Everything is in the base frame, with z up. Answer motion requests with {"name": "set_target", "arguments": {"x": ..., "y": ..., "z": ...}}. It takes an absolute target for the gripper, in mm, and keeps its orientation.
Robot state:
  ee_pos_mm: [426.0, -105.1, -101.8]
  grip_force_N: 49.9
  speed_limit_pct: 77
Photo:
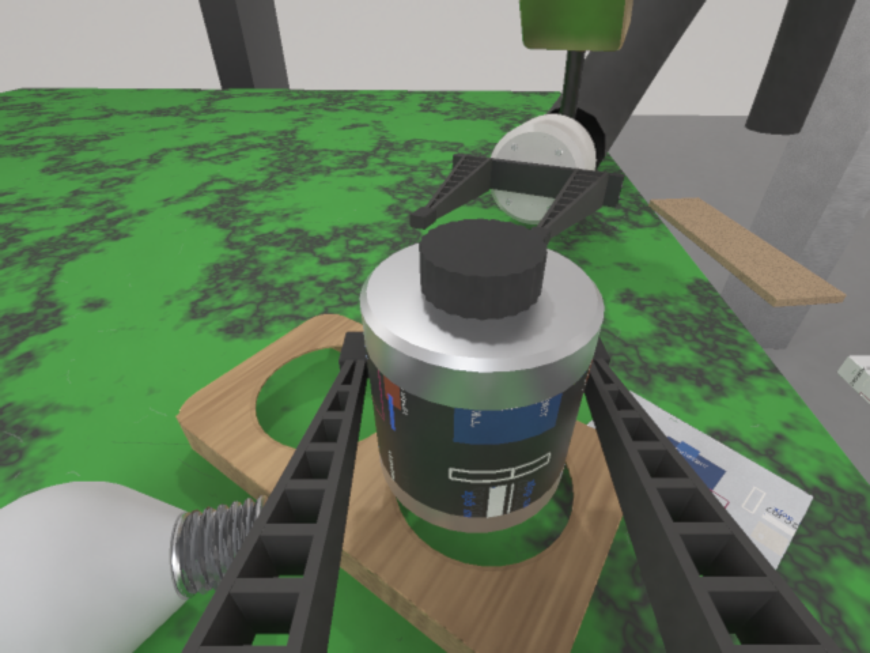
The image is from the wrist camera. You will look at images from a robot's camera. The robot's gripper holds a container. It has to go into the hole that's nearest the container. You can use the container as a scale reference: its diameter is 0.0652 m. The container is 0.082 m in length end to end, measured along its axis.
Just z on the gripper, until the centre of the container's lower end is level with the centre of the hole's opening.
{"name": "set_target", "arguments": {"x": 426.0, "y": -105.1, "z": -116.8}}
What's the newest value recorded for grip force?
49.9 N
